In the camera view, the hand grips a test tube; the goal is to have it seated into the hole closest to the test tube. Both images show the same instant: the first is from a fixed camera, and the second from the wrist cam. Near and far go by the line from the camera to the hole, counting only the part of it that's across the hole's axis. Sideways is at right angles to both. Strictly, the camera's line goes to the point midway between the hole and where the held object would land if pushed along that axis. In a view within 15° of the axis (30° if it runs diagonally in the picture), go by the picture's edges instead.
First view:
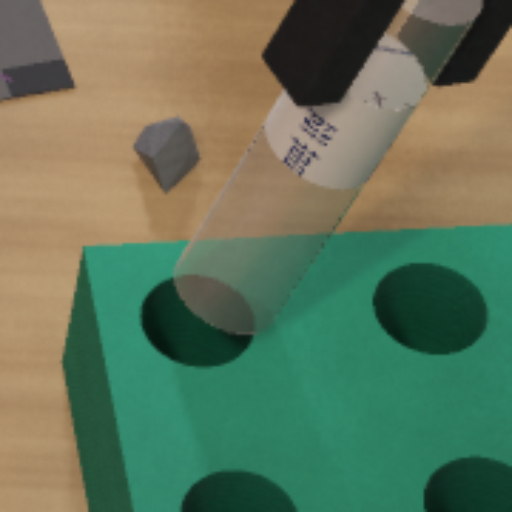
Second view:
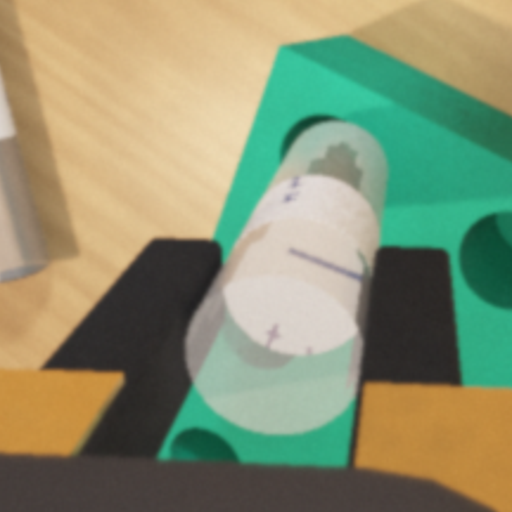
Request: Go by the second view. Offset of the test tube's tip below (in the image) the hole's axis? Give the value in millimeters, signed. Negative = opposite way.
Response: 2.5

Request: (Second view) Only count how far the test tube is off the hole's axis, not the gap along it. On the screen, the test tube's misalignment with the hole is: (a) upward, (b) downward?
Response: (b) downward

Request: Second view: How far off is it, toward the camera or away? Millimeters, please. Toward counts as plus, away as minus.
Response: +4.7 mm

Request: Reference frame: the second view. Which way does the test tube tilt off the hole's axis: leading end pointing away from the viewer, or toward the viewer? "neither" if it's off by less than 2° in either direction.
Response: Away

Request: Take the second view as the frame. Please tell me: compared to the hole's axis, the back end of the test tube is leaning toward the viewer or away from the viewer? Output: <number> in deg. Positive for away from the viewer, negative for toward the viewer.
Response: -14
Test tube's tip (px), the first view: [223, 294]
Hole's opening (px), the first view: [197, 320]
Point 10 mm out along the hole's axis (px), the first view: [204, 290]
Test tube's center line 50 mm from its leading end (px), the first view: [334, 121]
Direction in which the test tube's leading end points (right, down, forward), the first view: [-0.30, 0.65, 0.70]
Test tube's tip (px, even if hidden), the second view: [337, 170]
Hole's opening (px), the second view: [324, 164]
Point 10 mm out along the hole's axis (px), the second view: [306, 173]
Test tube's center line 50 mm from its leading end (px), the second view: [310, 251]
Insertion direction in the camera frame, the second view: [0.33, -0.28, 0.90]
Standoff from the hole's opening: 5.3 mm
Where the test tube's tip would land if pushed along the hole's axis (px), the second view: [346, 165]
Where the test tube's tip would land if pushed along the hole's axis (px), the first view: [219, 310]

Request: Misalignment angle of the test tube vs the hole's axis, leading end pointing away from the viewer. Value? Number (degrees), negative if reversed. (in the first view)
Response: -10
